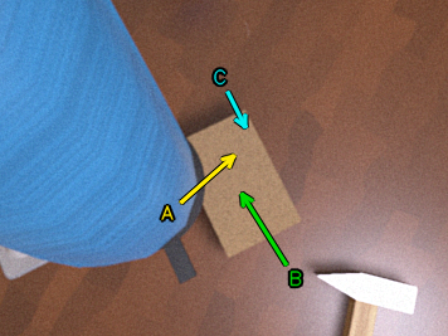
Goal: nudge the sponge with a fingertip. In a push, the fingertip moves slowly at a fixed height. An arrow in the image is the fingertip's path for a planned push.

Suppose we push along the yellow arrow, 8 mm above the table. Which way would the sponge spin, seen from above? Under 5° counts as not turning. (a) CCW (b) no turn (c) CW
c
